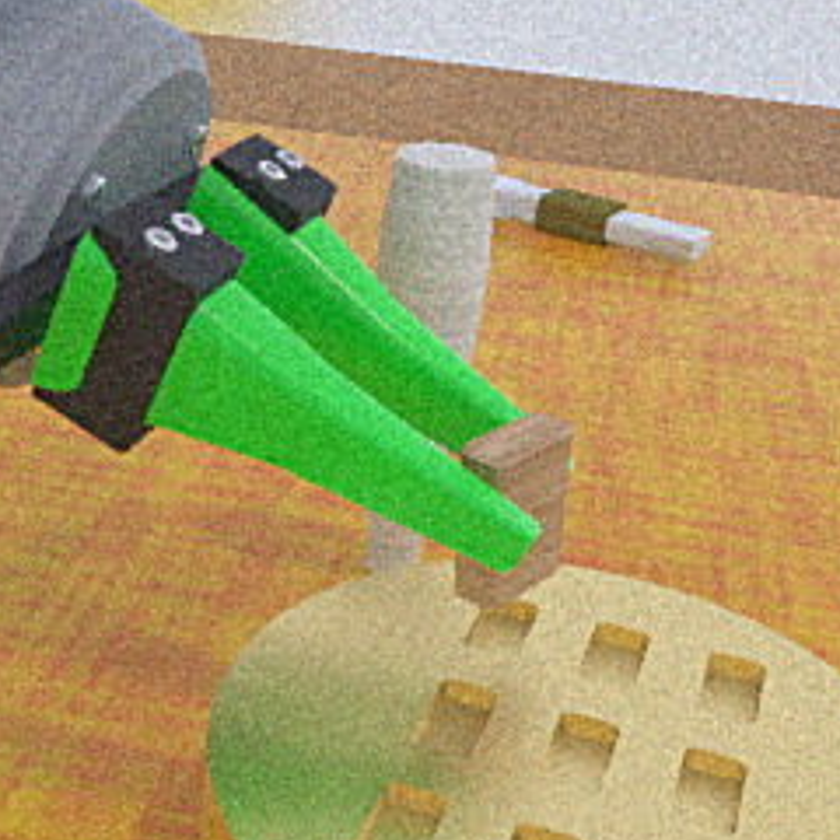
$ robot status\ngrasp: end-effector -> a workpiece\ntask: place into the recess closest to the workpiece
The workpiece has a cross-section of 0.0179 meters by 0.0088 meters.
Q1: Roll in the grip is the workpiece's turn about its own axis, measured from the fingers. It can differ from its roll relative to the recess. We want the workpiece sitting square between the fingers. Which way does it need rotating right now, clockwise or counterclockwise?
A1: It needs rotating counterclockwise, by 26°.
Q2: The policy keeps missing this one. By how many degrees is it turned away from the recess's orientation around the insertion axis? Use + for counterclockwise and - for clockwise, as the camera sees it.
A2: -26°
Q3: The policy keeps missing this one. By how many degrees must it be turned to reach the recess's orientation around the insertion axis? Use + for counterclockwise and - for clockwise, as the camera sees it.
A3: 26°
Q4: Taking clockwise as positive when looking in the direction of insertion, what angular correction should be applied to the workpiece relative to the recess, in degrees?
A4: -26°
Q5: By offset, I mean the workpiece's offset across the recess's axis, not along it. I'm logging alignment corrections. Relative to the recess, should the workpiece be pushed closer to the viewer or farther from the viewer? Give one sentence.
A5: It should be pushed farther from the viewer.
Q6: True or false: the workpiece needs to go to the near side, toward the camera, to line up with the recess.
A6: False
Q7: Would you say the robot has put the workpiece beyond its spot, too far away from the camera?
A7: No
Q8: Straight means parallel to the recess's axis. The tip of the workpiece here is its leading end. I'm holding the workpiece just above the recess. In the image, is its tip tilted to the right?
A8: Yes
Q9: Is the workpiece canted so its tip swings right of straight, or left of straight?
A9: Right
